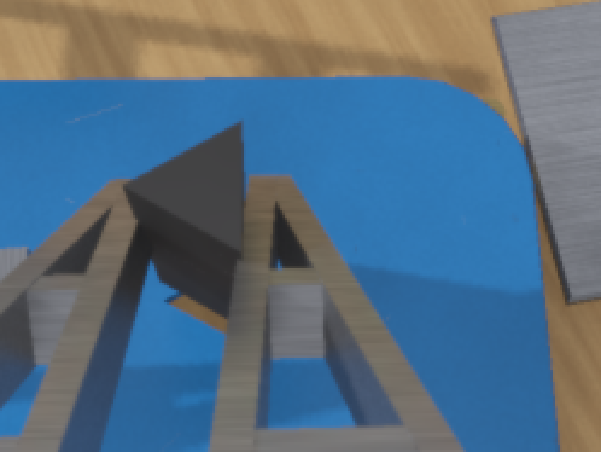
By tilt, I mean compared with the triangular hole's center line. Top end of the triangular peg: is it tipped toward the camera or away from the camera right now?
toward
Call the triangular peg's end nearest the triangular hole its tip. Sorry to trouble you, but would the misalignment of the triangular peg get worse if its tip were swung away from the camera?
Yes
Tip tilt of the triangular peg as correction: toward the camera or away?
As correction, the tip should be tilted 9° toward the camera.
